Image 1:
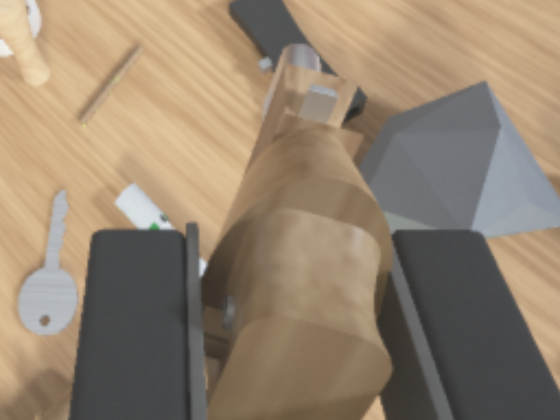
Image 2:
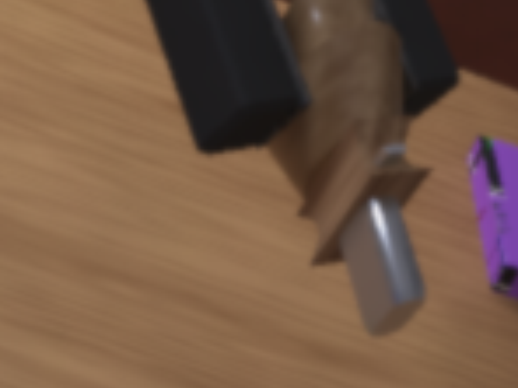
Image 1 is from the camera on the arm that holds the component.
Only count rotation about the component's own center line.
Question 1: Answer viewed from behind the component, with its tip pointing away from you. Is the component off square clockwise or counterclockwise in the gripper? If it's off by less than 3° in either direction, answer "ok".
clockwise
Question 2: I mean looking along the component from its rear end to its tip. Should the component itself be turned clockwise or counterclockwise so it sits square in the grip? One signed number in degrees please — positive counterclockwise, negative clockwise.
12
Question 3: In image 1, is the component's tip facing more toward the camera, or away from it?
away
